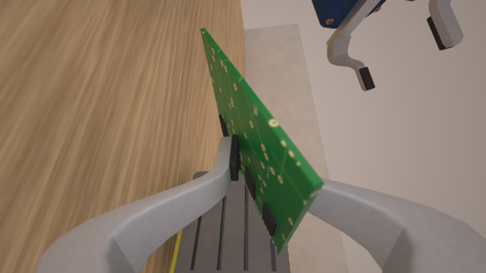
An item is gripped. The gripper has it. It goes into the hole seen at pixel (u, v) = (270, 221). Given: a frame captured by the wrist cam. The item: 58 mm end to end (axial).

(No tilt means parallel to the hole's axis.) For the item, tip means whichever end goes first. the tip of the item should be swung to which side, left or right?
right
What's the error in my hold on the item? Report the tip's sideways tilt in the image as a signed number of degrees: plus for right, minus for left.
-4°
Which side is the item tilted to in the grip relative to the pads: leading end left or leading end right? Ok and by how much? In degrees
0 deg
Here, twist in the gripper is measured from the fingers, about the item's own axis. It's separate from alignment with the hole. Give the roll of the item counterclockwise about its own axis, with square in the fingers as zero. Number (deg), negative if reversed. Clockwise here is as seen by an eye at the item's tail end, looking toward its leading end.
22
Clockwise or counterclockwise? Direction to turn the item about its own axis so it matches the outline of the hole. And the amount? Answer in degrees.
24 deg clockwise
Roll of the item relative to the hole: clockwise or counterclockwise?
counterclockwise
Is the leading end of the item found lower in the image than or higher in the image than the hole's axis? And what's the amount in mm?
2.5 mm lower
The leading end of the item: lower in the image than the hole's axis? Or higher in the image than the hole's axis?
lower
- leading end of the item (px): [247, 186]
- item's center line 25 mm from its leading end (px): [244, 155]
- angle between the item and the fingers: 68 deg
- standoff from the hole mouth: 65.2 mm
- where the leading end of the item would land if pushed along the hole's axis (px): [257, 225]
